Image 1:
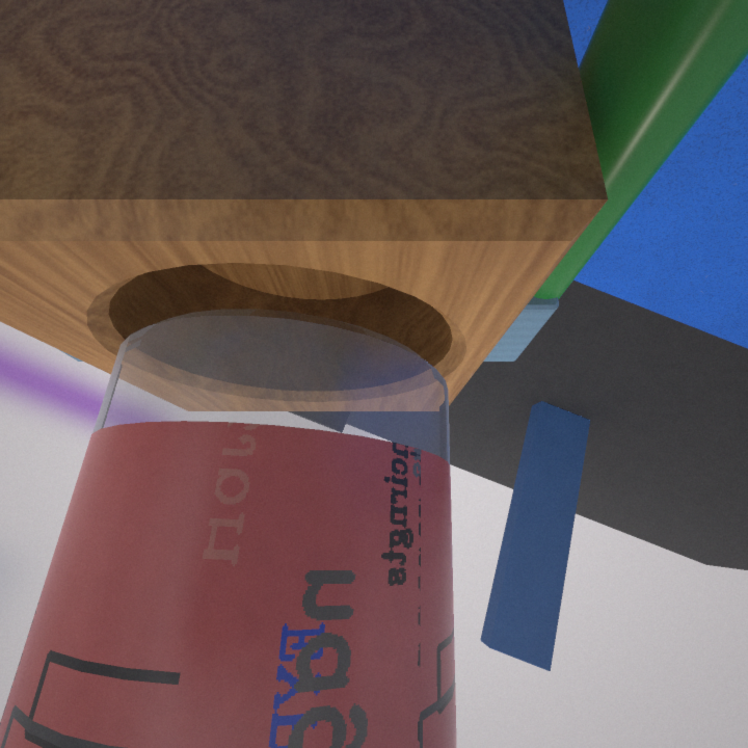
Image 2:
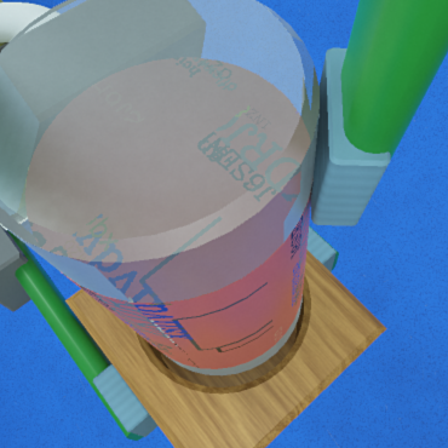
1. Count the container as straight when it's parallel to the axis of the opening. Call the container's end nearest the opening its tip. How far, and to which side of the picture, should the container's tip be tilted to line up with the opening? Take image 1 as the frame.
3° to the left

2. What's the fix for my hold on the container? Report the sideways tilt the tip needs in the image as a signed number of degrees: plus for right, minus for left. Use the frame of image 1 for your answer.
-3°

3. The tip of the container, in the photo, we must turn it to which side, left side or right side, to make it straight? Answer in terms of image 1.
left

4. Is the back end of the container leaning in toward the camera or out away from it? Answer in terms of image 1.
toward

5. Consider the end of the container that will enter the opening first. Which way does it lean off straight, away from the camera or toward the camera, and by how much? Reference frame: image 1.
Away from the camera, 3°

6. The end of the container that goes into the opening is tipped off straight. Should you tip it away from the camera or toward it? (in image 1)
toward
